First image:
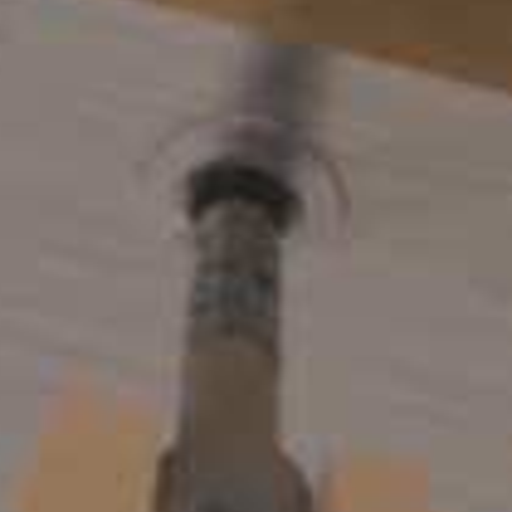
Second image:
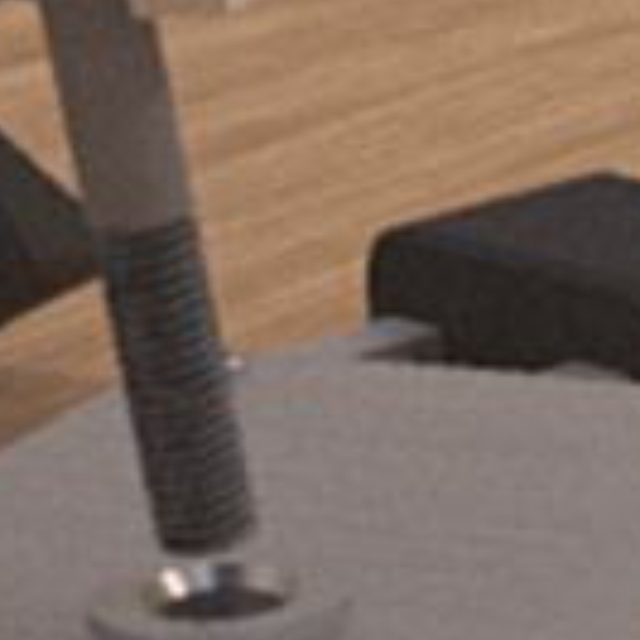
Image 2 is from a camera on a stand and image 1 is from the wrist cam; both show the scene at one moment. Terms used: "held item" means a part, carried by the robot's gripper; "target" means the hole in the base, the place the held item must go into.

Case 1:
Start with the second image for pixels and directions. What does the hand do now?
Tilt the part's tail end 7° right and 4° farther from the camera, pivoting on its tip. Then push it straight in.
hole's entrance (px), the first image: [237, 217]
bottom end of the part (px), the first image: [235, 239]
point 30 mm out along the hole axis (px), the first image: [177, 484]
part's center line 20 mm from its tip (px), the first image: [229, 384]
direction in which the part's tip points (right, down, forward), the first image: [0.02, -0.29, 0.96]
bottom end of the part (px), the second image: [209, 537]
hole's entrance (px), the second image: [218, 591]
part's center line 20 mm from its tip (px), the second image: [139, 209]
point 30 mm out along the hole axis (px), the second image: [182, 81]
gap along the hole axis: 3.5 mm
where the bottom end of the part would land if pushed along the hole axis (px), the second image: [213, 593]
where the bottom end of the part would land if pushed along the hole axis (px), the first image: [240, 213]
